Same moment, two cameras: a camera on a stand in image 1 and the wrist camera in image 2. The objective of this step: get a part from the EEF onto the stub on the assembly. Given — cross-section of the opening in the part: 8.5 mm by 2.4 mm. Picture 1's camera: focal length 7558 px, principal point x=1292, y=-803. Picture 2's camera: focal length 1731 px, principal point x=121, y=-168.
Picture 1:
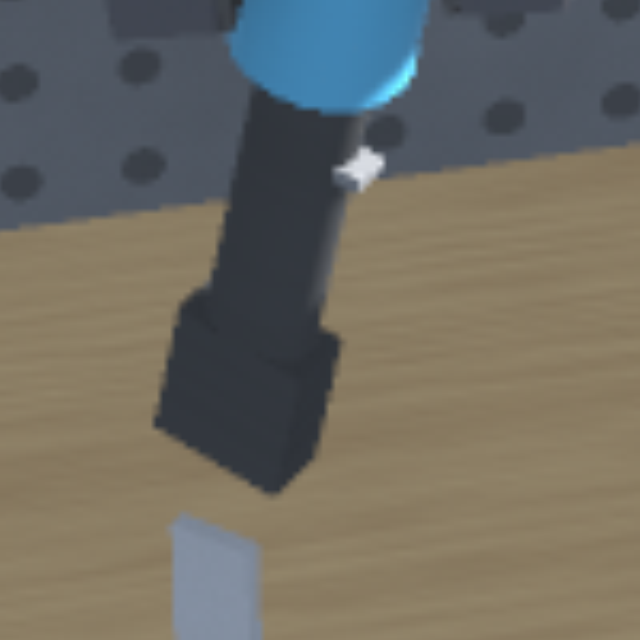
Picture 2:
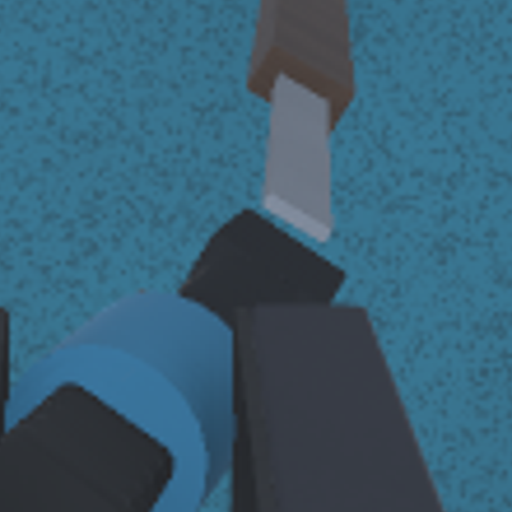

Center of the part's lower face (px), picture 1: x=234, y=443
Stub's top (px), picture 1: x=214, y=533
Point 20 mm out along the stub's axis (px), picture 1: x=209, y=346
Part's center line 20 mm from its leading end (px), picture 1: x=271, y=274
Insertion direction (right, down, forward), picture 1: [-0.05, 0.87, 0.49]
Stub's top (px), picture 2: x=297, y=218
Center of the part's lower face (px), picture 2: x=281, y=265
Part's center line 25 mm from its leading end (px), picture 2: x=225, y=323
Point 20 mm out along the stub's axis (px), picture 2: x=295, y=279
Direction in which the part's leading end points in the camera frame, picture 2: [0.29, 0.03, 0.96]
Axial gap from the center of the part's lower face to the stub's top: 8 mm
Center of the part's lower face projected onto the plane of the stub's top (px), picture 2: x=282, y=242
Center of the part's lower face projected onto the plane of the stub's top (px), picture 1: x=236, y=512
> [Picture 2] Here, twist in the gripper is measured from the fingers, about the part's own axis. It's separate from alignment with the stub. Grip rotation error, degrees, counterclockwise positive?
-31°
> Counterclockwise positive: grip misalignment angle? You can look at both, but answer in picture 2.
-31°
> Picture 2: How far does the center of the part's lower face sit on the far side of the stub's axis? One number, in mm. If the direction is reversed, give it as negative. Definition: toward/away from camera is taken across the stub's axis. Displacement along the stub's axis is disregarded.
+3
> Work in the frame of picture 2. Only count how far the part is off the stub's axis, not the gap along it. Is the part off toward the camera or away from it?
away
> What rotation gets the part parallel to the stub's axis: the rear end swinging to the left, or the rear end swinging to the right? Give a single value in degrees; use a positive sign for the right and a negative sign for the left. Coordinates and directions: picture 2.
+11
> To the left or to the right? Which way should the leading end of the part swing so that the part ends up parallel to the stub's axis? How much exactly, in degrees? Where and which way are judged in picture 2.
Left, 11°
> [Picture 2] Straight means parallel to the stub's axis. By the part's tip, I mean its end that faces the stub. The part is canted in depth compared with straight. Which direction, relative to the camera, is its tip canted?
Away from the camera
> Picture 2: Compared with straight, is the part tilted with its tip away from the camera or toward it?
It's tilted with its tip away from the camera.
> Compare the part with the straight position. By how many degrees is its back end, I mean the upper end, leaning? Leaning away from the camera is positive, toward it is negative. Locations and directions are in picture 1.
-7°
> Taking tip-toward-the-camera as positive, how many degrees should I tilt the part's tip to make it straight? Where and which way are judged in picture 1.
7 degrees
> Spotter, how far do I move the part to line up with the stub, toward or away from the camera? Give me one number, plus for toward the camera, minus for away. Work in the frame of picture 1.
+3 mm
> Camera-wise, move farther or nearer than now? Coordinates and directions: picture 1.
Nearer
